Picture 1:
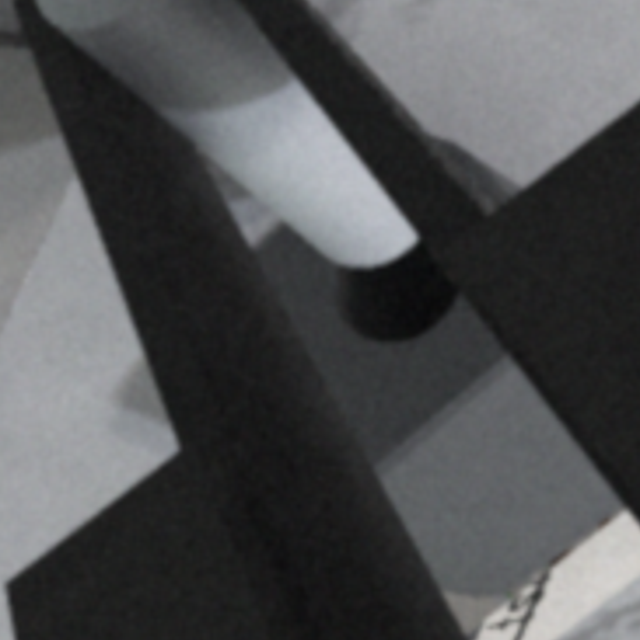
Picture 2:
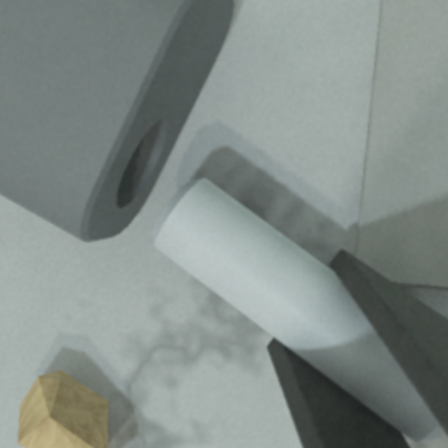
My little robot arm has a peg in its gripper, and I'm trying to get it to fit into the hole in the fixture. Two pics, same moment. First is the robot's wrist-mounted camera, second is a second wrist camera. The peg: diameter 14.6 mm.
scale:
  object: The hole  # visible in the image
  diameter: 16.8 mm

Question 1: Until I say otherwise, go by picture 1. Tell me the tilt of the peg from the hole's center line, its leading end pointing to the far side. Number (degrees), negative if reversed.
3
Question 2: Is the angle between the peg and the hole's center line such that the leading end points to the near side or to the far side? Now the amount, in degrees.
Far side, 3°
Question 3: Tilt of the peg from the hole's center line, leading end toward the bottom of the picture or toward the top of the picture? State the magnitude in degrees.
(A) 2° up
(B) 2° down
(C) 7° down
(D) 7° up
C
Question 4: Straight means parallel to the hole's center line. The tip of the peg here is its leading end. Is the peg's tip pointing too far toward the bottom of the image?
Yes
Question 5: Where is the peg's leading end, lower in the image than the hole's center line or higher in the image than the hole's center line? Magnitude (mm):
Higher, 4.7 mm
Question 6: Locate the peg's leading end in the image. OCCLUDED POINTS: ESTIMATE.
(374, 212)
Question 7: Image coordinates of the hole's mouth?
(394, 270)
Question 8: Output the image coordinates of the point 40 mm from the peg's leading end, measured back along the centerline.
(189, 41)
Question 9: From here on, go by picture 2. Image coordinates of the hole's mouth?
(142, 164)
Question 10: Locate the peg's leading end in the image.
(172, 207)
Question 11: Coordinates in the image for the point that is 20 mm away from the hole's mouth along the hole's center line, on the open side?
(245, 219)
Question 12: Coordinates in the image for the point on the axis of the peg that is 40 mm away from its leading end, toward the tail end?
(363, 348)
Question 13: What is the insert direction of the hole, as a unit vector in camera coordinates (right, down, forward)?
[-0.85, -0.49, 0.19]
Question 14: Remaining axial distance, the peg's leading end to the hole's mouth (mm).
7.6 mm
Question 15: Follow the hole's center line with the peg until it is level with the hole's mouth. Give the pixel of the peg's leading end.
(134, 186)
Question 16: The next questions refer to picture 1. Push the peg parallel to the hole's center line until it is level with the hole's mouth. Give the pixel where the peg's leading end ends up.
(411, 234)
